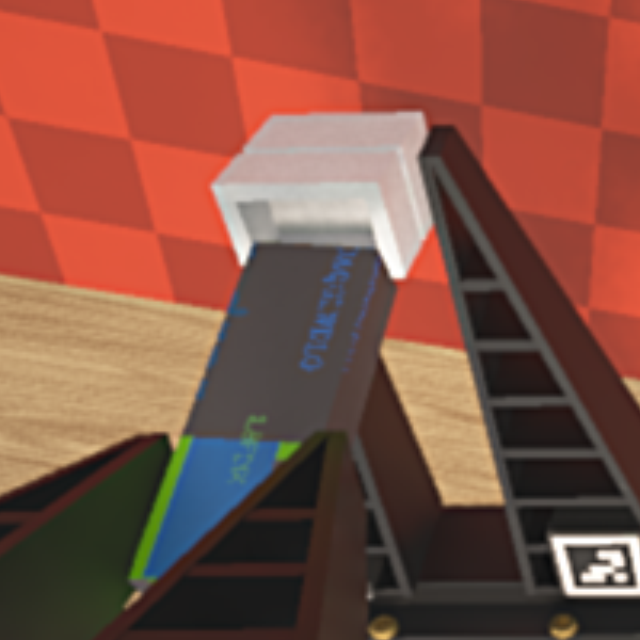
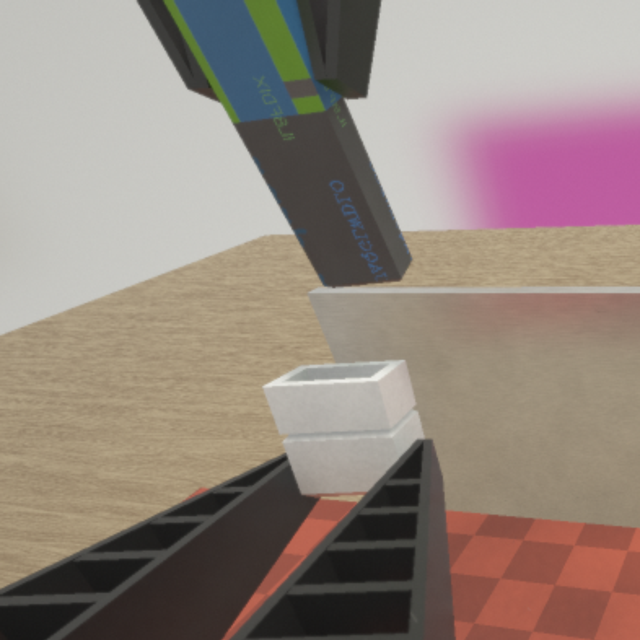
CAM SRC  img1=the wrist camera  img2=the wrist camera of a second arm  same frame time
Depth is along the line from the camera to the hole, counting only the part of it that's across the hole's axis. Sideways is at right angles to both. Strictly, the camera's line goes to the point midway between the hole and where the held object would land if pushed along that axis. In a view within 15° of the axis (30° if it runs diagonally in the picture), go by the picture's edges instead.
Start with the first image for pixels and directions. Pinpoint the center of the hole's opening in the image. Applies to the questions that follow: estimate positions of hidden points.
(310, 232)

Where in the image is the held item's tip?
(328, 259)

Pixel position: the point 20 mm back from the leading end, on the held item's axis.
(283, 397)

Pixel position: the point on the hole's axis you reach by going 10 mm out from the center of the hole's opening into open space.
(284, 269)

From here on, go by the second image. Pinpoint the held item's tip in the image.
(371, 277)

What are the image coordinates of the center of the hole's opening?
(337, 372)

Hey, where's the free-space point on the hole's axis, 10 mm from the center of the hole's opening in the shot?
(321, 320)

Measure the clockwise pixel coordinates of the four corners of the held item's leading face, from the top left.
(343, 273), (408, 267), (400, 281), (333, 288)

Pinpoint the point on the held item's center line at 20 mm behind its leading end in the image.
(315, 164)

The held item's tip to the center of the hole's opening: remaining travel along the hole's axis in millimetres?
16.3 mm

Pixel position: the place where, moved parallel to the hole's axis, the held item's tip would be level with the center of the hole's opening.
(393, 363)

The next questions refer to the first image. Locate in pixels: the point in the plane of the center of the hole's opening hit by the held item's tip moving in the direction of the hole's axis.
(368, 197)

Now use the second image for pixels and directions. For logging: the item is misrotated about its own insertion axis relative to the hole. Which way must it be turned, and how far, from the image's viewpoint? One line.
counterclockwise 2 degrees

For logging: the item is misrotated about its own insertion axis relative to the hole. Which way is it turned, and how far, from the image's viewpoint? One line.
clockwise 2 degrees

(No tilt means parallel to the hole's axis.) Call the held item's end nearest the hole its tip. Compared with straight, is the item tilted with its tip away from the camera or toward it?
It's tilted with its tip away from the camera.

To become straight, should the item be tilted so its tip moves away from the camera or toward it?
It should be tilted so its tip moves toward the camera.

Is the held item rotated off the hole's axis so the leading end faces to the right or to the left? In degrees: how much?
Right, 12 deg

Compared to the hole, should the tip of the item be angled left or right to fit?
Left.
